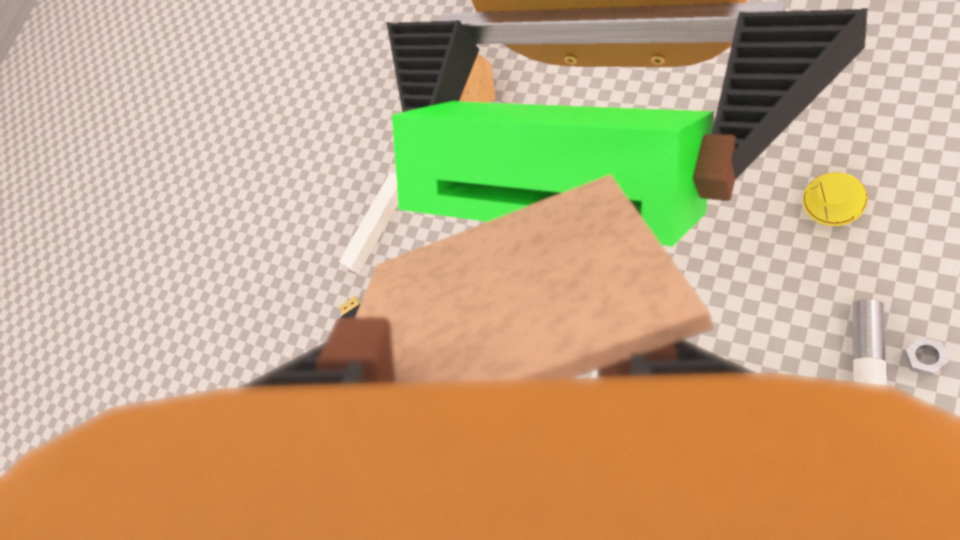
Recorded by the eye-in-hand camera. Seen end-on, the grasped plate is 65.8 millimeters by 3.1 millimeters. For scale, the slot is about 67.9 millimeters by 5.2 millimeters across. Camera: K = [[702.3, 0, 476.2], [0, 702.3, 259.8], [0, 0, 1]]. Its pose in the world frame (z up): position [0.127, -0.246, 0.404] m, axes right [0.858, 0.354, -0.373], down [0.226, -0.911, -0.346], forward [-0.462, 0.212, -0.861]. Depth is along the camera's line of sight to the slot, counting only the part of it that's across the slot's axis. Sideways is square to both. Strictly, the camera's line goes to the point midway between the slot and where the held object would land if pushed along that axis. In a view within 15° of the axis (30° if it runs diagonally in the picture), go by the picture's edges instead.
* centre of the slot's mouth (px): (531, 197)
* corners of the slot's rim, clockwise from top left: (436, 179), (642, 200), (641, 219), (437, 194)
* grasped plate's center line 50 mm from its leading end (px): (495, 302)
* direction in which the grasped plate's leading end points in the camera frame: [0.01, -0.35, 0.94]
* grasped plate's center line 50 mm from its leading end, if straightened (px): (372, 289)

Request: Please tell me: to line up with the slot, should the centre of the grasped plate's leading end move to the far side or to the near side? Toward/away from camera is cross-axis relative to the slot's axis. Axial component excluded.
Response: far side

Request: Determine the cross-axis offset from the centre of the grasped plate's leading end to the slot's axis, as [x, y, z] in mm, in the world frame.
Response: [-3.7, -0.2, -0.1]

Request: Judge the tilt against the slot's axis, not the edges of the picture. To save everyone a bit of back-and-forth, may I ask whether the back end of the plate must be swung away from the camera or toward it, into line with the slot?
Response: Away

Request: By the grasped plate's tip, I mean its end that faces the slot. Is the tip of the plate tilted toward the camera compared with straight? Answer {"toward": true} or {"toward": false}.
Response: {"toward": false}

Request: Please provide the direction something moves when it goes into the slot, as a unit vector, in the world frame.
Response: [0.00, 0.63, -0.78]

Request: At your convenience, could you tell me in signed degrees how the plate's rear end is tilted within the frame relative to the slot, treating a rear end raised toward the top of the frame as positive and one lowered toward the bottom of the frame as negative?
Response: -16°

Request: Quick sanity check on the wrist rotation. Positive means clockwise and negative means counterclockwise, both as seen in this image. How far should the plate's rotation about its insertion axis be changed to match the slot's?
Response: 20°

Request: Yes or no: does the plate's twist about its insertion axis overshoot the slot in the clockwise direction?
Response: No

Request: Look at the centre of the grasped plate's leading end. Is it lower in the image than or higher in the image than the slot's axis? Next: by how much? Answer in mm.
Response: lower, 2.0 mm

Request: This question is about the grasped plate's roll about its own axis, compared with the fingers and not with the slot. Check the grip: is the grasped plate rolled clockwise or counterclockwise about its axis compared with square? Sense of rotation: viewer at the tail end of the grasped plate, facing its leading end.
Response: counterclockwise

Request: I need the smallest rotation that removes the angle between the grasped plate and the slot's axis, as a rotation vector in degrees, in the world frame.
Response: [2, -24, -19]
